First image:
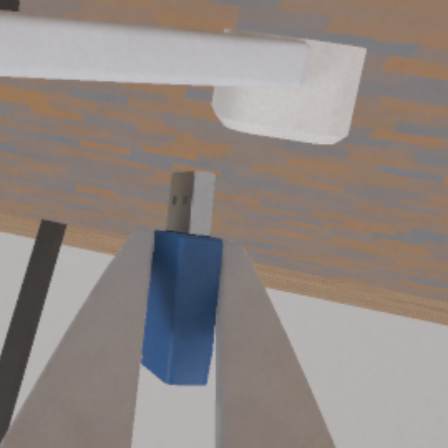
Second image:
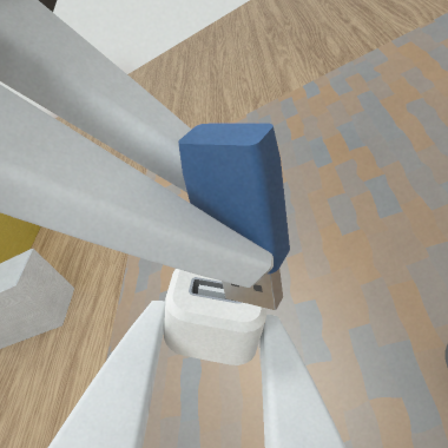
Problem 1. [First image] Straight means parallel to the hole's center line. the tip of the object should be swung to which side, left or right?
right
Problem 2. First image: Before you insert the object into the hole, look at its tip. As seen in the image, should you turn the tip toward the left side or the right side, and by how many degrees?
The right side, 5 degrees
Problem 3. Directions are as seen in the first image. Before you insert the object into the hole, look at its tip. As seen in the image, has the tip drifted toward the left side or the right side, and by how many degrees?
The left side, 5 degrees
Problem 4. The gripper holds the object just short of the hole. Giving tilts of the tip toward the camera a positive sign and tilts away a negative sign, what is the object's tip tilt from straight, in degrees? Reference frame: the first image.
-17°
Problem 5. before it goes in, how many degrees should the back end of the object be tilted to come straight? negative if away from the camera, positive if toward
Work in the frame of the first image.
-17°
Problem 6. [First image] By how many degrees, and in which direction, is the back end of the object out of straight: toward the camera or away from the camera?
17°, toward the camera
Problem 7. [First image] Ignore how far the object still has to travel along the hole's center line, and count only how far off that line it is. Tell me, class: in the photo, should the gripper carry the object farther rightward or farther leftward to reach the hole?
It should carry it farther rightward.
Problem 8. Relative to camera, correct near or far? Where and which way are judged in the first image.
Near
